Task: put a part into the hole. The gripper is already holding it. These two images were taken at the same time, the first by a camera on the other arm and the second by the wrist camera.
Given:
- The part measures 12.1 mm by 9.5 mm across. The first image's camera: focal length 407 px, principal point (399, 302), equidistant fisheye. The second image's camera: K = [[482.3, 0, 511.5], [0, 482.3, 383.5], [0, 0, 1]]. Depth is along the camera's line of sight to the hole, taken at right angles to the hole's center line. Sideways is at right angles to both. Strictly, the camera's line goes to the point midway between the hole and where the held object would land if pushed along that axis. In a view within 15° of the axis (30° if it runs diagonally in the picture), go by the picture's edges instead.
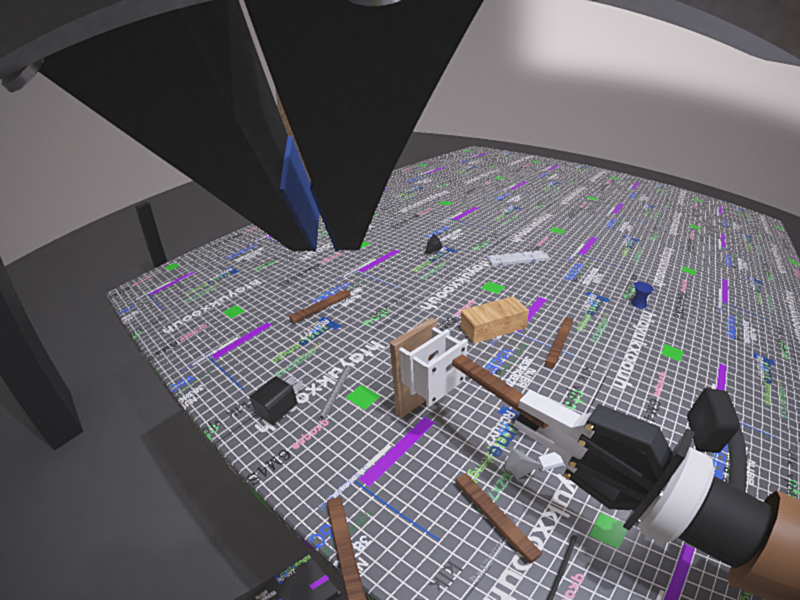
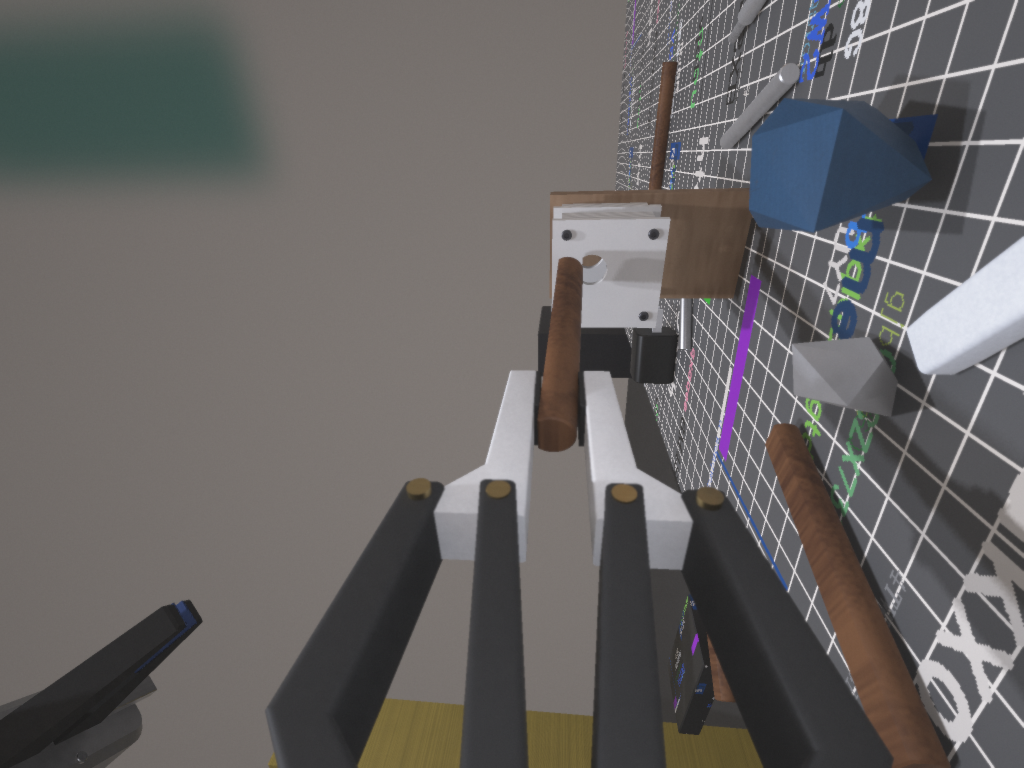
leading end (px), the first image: (457, 359)
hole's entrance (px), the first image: (450, 366)
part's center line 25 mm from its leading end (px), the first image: (479, 375)
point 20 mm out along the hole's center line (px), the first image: (469, 378)
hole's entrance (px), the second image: (591, 270)
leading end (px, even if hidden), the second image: (567, 270)
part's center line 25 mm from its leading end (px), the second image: (564, 302)
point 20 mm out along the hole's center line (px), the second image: (593, 289)
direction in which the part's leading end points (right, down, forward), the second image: [0.13, -0.63, 0.77]
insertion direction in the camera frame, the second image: [0.09, -0.54, 0.83]
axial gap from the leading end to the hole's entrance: 5 mm
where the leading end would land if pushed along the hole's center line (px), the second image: (567, 266)
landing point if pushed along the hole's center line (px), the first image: (452, 356)
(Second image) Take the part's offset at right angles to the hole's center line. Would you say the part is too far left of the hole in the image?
Yes
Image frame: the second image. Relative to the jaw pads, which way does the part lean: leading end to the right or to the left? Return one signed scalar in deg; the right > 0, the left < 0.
3
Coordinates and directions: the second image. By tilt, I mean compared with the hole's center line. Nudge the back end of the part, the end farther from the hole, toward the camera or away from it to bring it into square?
Toward the camera
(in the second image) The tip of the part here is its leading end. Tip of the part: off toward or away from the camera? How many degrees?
Toward, 6°
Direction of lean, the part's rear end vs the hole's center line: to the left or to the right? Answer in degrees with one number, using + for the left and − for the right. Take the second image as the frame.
3
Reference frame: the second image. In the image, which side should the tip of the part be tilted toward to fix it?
Left
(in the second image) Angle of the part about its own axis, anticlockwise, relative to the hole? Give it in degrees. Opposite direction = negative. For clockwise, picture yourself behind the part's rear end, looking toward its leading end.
0
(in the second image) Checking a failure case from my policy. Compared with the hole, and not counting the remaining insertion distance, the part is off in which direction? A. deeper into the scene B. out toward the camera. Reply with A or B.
B
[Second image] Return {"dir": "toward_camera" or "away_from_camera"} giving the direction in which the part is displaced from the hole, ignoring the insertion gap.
{"dir": "toward_camera"}
